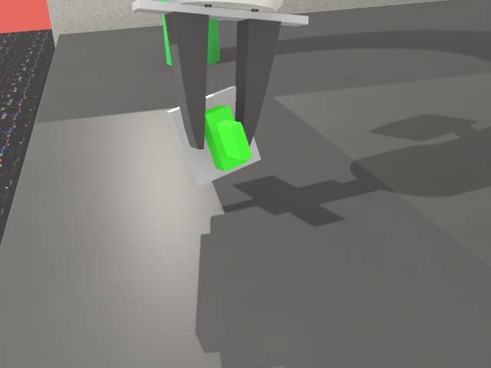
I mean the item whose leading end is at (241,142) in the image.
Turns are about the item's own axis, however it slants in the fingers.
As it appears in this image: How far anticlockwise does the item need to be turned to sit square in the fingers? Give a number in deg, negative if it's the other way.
-22
